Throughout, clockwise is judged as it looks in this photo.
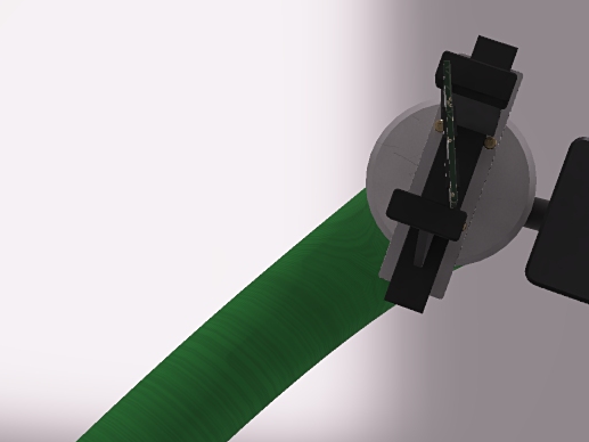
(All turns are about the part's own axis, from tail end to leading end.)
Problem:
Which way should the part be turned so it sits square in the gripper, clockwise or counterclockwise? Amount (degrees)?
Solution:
22.7 deg clockwise
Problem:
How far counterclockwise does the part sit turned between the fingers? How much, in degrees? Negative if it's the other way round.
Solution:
+22.7
